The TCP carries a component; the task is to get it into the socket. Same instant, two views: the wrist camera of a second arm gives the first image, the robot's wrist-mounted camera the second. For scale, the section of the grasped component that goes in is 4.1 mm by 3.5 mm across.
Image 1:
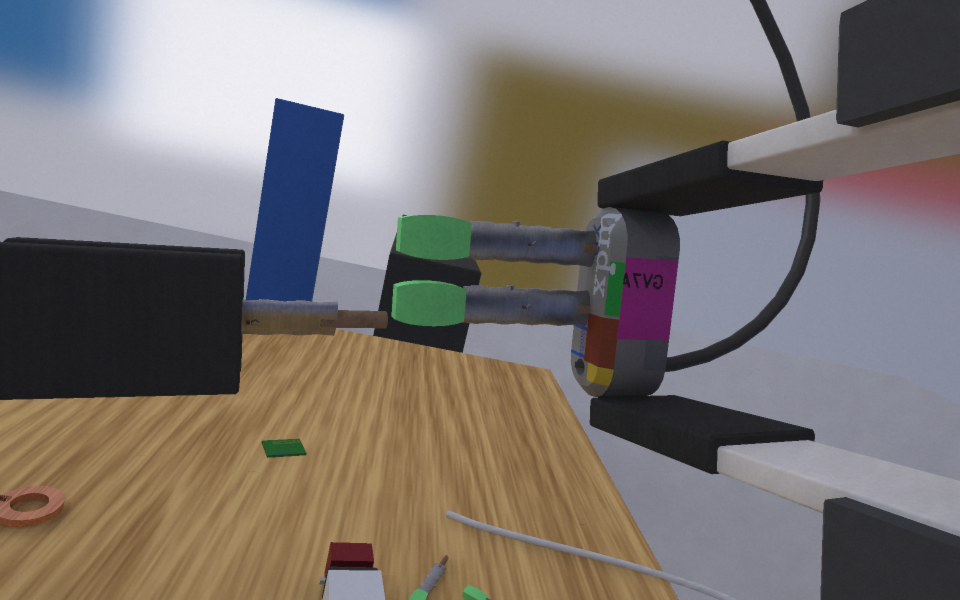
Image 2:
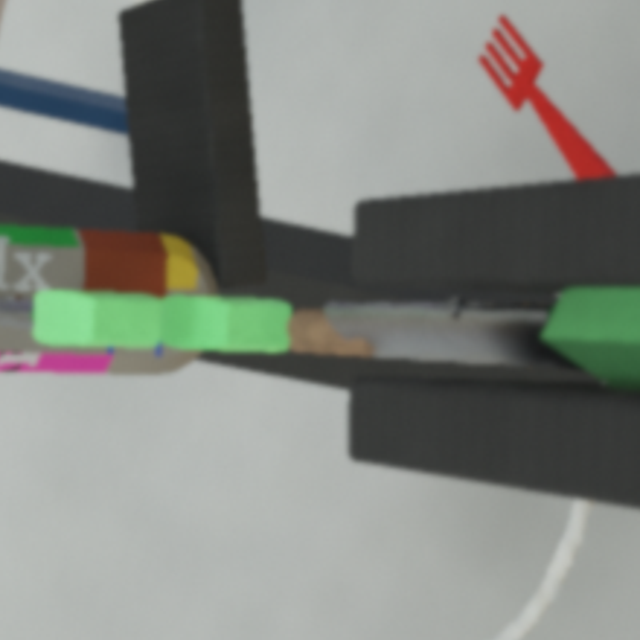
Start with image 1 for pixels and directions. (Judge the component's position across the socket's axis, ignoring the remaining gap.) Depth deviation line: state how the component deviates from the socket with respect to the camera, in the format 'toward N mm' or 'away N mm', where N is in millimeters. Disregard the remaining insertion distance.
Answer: toward 2 mm
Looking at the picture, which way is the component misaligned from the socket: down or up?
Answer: Up
